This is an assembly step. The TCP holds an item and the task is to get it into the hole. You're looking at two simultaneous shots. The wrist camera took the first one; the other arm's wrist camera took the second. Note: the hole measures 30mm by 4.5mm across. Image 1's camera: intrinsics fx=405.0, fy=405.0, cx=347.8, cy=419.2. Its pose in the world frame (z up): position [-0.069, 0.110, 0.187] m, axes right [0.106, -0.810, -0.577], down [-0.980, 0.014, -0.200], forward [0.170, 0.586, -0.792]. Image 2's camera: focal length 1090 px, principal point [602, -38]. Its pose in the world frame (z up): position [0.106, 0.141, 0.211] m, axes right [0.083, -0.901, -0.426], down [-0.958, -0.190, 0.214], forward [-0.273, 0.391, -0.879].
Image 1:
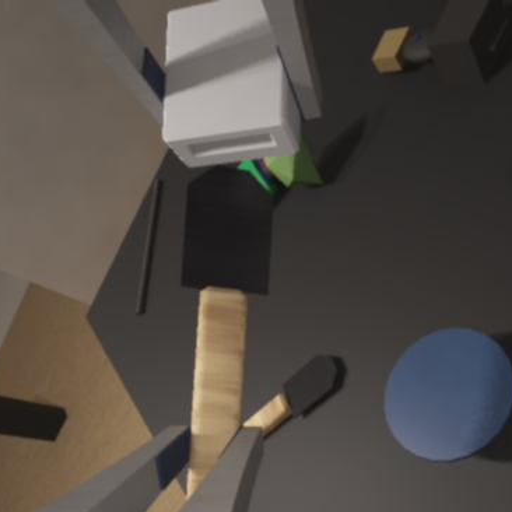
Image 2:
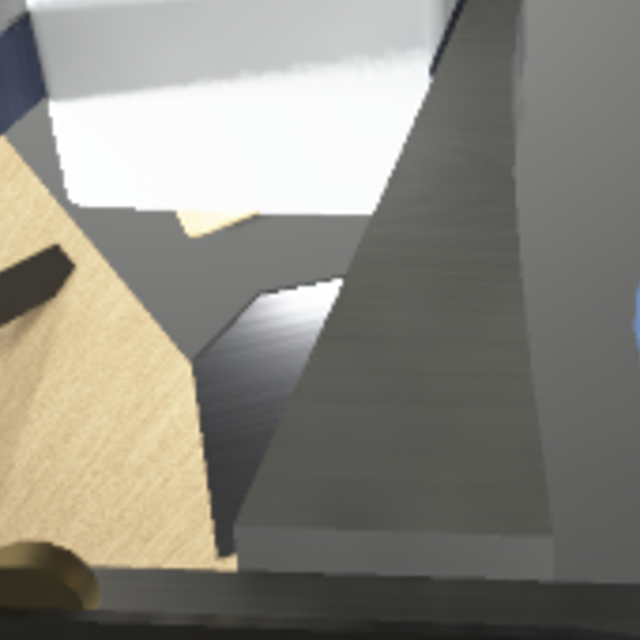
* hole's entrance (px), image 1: [230, 145]
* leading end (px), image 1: [233, 168]
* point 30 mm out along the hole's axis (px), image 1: [227, 231]
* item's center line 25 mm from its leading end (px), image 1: [228, 243]
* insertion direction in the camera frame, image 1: [0.02, -1.00, 0.05]
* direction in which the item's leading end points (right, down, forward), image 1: [0.05, -1.00, 0.04]
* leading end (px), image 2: [304, 285]
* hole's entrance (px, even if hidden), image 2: [273, 183]
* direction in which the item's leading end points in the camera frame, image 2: [0.05, -0.91, -0.40]
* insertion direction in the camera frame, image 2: [0.02, -0.92, -0.40]
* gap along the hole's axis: 0.0114 m
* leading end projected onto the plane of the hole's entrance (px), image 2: [295, 206]
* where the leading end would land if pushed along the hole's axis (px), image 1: [234, 134]
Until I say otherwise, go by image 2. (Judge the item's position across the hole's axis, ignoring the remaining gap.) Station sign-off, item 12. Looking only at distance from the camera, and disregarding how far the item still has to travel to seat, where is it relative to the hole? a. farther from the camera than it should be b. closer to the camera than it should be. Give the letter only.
b
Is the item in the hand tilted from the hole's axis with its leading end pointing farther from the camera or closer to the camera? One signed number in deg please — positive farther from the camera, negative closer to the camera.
-1
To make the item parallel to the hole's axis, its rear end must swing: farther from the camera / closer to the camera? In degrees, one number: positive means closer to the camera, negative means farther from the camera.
1
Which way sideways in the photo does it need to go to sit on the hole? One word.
left
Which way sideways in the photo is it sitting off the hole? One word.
right
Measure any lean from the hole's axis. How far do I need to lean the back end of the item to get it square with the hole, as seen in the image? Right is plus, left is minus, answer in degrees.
2°
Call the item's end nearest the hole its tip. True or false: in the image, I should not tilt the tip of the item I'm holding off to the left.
False
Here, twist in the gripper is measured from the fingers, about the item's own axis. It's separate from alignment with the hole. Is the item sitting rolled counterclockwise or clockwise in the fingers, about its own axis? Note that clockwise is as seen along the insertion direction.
clockwise
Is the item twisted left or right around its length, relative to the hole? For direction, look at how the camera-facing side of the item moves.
right
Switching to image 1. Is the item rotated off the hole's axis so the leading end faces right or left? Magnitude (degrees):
2° right
